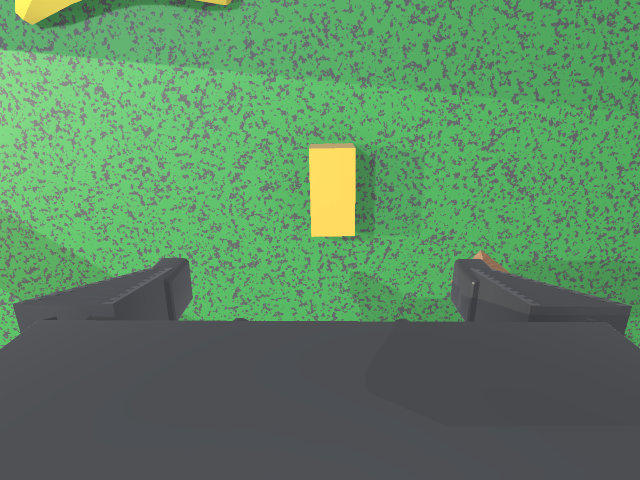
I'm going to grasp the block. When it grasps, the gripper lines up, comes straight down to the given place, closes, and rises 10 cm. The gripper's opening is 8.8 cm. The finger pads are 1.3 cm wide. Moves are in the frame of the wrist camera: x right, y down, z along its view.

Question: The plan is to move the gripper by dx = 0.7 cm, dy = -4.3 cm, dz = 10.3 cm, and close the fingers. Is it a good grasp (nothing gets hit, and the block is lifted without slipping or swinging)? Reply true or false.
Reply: true

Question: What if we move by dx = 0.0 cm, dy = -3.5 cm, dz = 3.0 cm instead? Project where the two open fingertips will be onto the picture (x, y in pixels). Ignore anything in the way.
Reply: (214, 187) and (428, 188)

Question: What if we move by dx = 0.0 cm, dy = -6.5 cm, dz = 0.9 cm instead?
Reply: (199, 96) and (443, 97)

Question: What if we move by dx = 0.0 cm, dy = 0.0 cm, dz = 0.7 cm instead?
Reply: (197, 277) and (445, 278)

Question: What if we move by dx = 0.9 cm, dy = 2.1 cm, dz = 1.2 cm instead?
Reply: (226, 334) and (466, 335)

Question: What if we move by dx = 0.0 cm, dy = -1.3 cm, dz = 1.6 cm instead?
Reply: (204, 241) and (438, 242)

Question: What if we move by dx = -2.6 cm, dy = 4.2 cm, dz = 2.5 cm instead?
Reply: (145, 377) and (365, 378)

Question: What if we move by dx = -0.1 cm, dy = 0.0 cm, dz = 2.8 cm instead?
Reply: (210, 272) and (426, 273)

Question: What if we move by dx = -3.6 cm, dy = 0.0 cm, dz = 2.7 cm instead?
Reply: (123, 272) and (341, 273)
